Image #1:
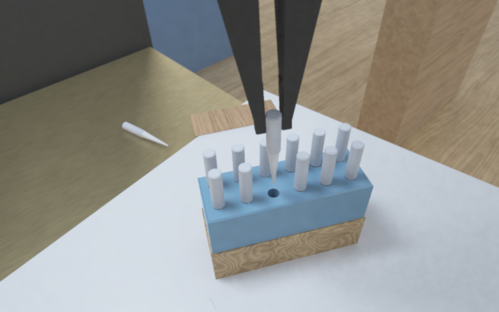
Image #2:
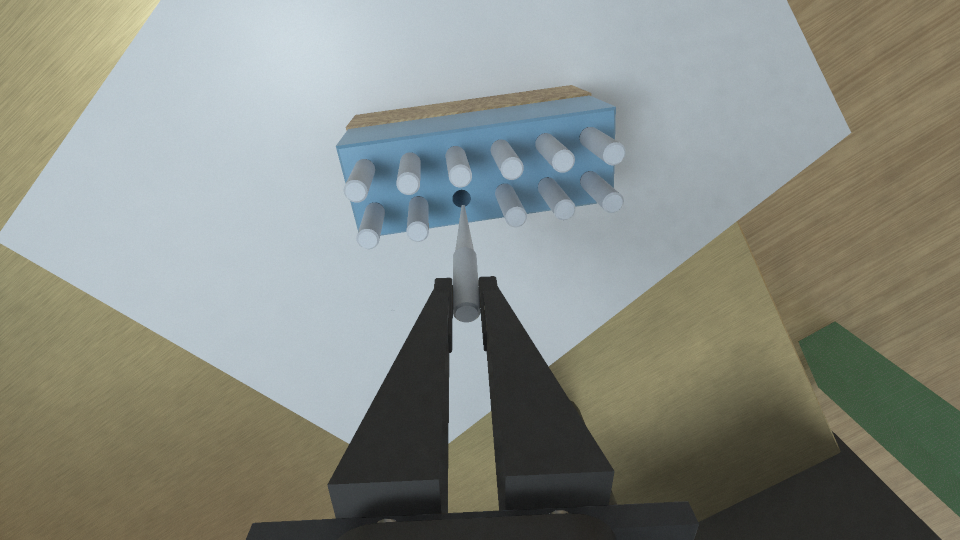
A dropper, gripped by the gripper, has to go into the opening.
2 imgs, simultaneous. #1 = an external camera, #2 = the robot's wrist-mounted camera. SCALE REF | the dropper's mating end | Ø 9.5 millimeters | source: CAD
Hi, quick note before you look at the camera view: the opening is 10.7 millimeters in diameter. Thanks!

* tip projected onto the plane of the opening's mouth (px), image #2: (461, 198)
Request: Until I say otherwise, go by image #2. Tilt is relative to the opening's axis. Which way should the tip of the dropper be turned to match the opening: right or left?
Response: Left
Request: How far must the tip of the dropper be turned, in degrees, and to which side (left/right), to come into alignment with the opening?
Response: 5 degrees, left
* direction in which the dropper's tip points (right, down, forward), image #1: [0.05, 0.60, 0.80]
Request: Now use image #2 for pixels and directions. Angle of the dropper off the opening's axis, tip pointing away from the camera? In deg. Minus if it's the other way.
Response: -9
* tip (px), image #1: (273, 182)
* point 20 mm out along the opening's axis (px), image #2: (464, 210)
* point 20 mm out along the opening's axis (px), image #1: (274, 177)
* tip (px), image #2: (463, 206)
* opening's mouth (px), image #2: (461, 198)
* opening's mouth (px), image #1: (273, 193)
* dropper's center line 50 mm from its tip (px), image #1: (273, 147)
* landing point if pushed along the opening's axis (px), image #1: (273, 192)
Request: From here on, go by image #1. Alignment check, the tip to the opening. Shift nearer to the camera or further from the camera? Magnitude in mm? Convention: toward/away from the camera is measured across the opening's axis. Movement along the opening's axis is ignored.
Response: 0 mm
